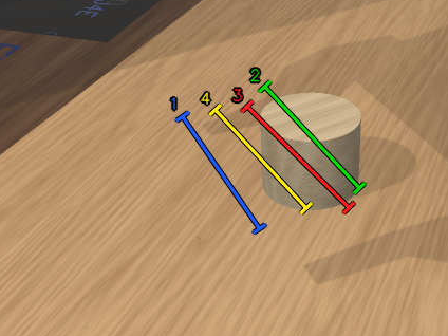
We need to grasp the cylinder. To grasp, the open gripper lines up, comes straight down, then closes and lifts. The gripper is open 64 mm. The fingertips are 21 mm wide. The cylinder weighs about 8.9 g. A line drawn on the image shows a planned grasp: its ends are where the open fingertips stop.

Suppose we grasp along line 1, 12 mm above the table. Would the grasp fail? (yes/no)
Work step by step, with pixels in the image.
Open fingertips: (182, 116) and (259, 228)
Way in: clear.
Between the pads: nothing. They close 4 mm to the side of it.
Answer: yes
